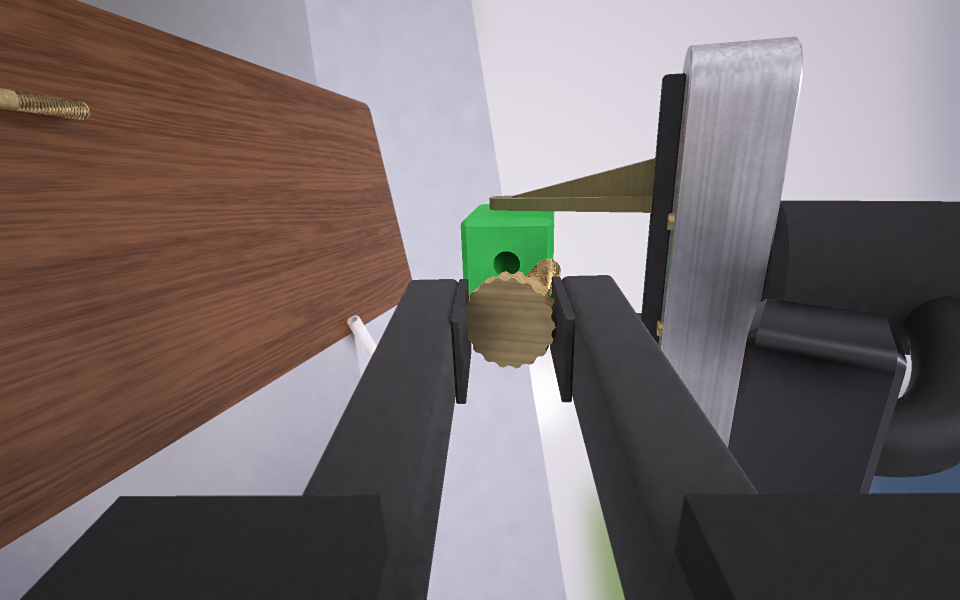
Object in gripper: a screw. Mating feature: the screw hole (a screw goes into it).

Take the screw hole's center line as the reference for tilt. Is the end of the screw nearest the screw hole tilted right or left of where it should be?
right
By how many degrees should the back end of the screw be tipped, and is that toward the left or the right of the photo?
9°, toward the right.
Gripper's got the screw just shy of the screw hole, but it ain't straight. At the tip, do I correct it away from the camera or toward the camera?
Toward
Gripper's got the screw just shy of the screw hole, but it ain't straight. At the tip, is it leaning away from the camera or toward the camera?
Away
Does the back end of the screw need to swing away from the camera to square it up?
Yes
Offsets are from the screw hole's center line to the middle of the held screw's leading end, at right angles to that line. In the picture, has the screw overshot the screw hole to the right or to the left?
It has overshot to the right.
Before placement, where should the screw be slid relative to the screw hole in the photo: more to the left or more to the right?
It should be slid more to the left.
